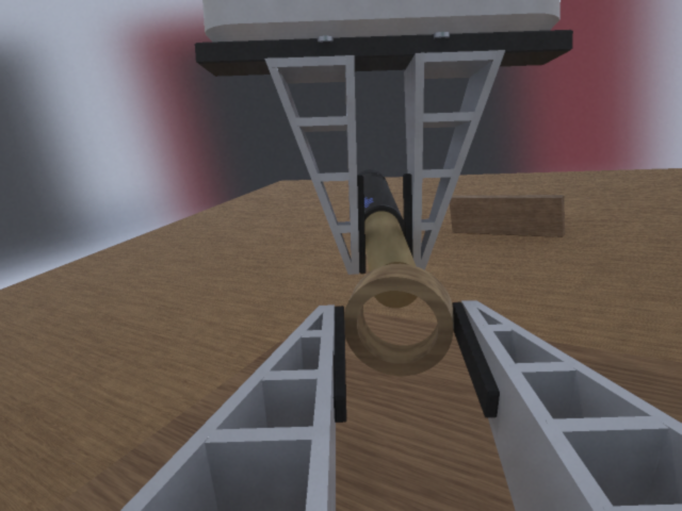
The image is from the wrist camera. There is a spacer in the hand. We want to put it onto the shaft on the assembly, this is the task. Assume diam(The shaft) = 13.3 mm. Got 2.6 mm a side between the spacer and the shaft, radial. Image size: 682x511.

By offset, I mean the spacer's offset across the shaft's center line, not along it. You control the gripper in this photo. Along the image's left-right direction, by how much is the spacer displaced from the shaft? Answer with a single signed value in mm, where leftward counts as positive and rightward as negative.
+0.7 mm

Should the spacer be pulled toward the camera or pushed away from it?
pulled

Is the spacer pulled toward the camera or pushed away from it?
pushed

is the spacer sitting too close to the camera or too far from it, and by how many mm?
too far from the camera, 2.0 mm

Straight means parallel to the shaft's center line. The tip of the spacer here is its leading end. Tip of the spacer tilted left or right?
Right

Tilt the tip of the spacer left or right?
Left

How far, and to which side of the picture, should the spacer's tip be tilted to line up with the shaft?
12° to the left
